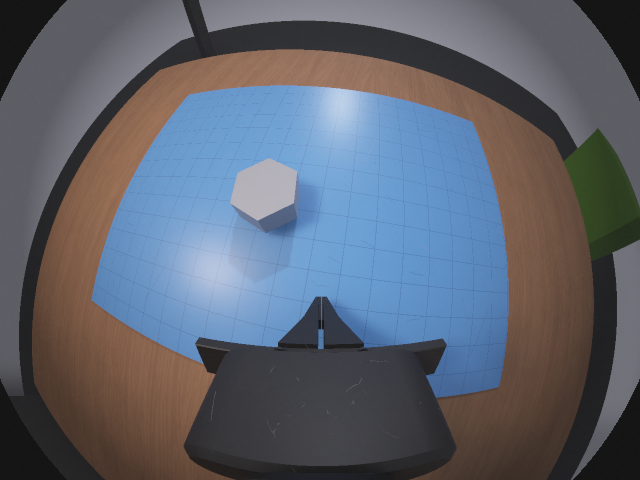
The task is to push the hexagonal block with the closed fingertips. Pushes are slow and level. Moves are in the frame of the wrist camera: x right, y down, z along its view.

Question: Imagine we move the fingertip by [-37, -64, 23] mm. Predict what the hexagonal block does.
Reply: It slides along with almost no turn.
